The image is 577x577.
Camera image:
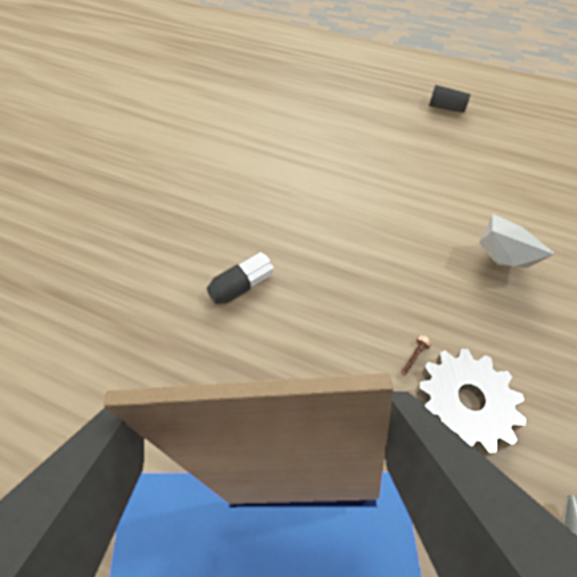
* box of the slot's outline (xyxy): [228, 491, 377, 507]
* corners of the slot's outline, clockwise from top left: [229, 492], [375, 491], [377, 507], [228, 507]
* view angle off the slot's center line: 9°
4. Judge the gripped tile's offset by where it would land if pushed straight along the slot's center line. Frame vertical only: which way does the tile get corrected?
Toward the top
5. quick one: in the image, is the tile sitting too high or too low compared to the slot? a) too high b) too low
b
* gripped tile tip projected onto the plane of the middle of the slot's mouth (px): [299, 502]
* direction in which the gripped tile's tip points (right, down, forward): [0.17, 0.63, 0.76]
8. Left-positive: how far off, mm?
1 mm
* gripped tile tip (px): [301, 496]
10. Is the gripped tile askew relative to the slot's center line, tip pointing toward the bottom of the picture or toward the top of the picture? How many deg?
0°
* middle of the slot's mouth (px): [302, 499]
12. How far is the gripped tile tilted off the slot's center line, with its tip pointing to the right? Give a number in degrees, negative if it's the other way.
9
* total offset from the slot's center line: 1 mm
